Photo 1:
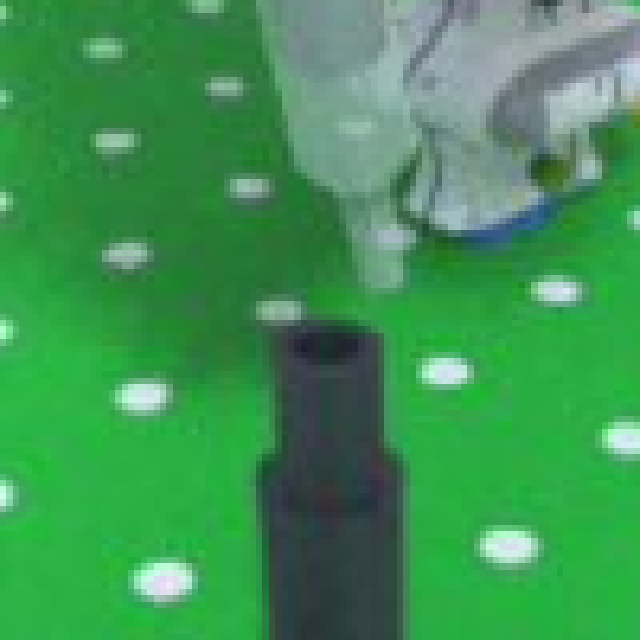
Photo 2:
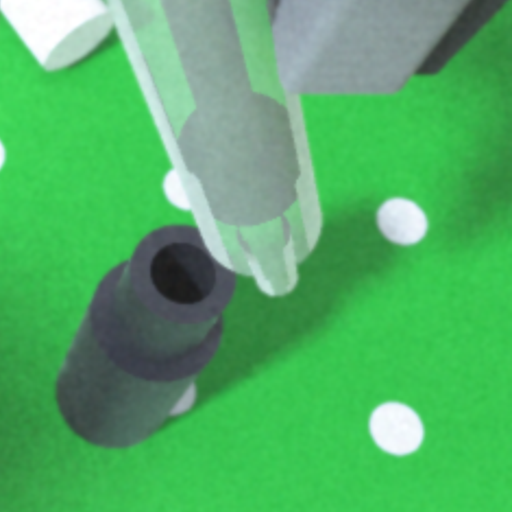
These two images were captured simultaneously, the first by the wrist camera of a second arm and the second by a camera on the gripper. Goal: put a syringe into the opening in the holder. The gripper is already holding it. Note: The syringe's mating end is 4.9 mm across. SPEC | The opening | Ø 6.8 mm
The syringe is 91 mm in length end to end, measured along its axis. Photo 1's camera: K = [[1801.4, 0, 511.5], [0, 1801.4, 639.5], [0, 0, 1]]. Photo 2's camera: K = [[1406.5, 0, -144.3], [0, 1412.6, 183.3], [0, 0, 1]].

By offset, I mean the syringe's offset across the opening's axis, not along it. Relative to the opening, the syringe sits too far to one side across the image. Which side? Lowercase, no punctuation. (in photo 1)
right

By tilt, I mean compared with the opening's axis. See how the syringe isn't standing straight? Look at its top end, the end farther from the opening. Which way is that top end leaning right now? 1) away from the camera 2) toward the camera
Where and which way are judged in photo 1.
2

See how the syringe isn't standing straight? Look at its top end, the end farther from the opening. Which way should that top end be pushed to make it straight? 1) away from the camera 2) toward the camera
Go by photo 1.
1

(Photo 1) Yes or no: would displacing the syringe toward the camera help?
Yes
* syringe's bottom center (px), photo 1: (382, 276)
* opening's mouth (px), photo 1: (326, 346)
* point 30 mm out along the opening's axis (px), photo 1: (316, 30)
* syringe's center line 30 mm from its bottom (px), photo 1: (328, 21)
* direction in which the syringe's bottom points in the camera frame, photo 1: [0.09, 0.53, 0.85]
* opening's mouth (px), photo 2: (182, 273)
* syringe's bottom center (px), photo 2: (276, 277)
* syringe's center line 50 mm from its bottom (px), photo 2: (211, 55)
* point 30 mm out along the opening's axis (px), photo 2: (256, 149)
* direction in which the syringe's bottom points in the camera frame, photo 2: [0.35, 0.37, 0.86]
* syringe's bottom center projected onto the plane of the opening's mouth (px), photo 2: (267, 289)
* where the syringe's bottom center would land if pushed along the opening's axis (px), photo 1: (382, 310)
